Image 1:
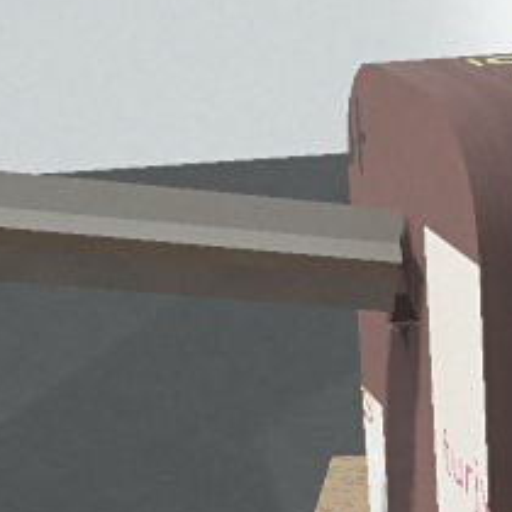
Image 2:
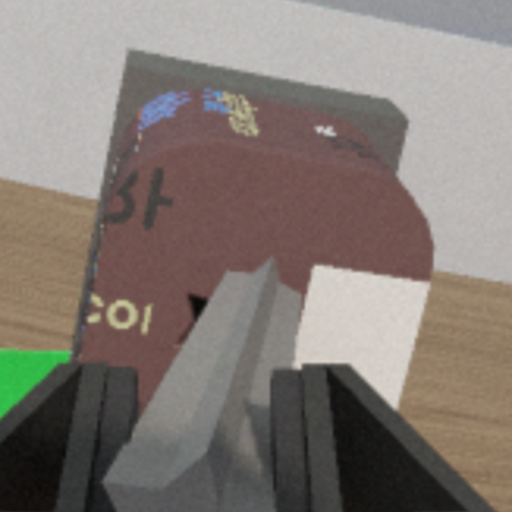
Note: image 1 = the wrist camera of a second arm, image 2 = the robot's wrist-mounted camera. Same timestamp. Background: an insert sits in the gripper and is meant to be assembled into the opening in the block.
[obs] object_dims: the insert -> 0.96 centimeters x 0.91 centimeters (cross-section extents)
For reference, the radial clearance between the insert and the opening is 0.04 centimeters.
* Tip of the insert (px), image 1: (395, 260)
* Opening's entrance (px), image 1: (398, 303)
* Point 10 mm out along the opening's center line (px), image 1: (297, 316)
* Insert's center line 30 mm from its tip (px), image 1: (59, 230)
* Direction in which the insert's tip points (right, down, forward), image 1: [0.95, 0.06, 0.30]
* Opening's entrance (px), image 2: (219, 326)
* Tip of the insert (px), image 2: (260, 294)
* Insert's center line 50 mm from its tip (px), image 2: (227, 392)
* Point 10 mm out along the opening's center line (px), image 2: (223, 358)
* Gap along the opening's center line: 1.3 mm
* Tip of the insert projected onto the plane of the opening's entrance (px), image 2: (259, 291)
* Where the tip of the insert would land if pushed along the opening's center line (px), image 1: (408, 259)
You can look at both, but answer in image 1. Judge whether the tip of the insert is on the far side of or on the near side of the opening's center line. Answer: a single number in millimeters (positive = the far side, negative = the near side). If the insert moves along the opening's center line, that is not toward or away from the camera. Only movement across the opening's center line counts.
-5.4
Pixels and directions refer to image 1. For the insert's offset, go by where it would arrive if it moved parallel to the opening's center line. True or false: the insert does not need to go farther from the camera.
False
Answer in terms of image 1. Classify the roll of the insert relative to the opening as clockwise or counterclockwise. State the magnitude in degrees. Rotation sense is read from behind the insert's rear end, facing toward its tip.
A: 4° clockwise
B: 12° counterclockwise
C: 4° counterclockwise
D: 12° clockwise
B
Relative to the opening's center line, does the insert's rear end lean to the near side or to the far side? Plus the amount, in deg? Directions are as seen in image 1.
Far side, 7°
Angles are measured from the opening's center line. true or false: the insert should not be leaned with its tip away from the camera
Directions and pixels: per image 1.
false
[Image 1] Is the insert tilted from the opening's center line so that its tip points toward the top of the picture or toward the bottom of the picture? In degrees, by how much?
Down, 12°
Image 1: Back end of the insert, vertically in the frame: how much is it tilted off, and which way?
12°, up
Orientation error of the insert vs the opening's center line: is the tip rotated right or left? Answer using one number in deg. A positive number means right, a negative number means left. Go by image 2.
6
